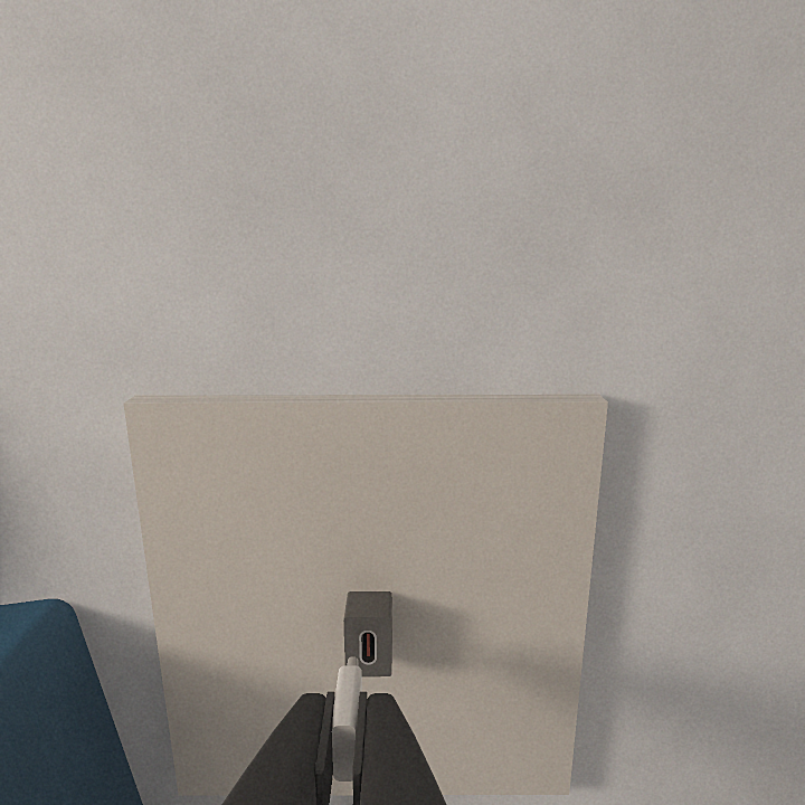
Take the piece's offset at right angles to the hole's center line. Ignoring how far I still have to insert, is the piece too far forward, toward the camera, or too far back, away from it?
It's too far back.
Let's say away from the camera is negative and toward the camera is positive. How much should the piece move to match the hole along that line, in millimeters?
+1 mm
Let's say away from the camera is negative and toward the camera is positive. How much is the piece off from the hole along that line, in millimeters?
-1 mm
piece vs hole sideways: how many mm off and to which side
3 mm, left
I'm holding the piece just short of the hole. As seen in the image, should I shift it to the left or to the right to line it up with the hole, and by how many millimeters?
To the right, 3 mm
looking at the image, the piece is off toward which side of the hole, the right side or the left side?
the left side
